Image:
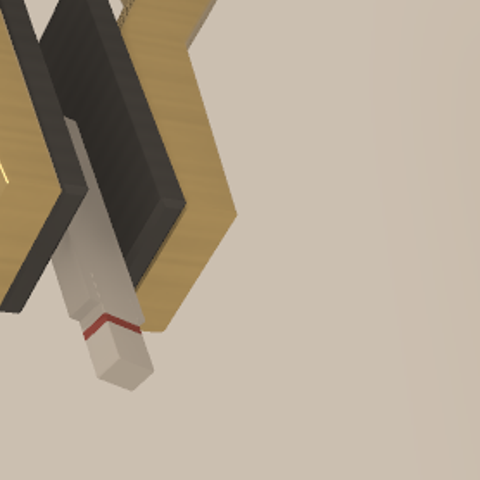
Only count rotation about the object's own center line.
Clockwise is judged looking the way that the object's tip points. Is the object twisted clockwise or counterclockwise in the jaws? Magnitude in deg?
18° counterclockwise
